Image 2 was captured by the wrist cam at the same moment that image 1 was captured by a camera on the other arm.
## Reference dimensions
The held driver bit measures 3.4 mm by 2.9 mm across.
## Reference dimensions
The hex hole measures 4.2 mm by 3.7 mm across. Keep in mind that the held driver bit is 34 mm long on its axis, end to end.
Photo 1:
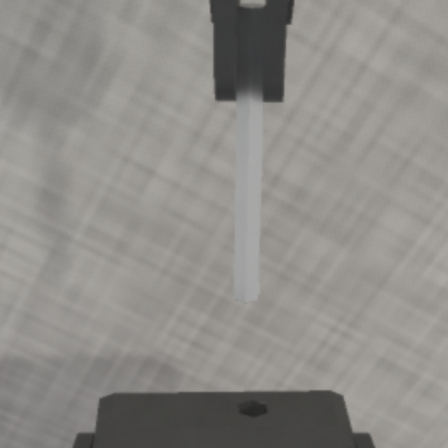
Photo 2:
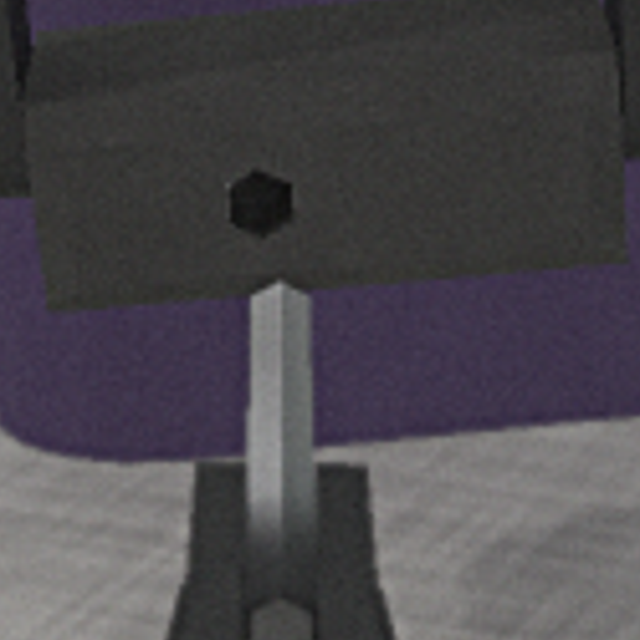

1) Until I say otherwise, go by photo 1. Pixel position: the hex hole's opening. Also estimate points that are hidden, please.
(252, 408)
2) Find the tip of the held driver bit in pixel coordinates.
(246, 297)
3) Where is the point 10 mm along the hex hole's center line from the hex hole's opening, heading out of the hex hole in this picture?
(254, 341)
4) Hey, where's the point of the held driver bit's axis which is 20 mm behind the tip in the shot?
(249, 135)
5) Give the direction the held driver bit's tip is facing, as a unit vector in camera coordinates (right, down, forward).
[0.00, 0.85, 0.53]
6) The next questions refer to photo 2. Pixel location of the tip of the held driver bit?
(280, 310)
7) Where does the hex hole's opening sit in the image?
(260, 205)
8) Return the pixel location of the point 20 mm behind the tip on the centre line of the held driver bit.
(280, 482)
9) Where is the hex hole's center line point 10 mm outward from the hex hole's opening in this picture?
(259, 272)
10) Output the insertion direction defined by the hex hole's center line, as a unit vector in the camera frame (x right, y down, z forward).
[0.01, -0.39, 0.92]
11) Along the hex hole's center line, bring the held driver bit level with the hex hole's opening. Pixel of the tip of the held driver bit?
(280, 199)
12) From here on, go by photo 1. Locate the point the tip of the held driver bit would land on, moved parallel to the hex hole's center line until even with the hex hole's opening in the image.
(243, 409)
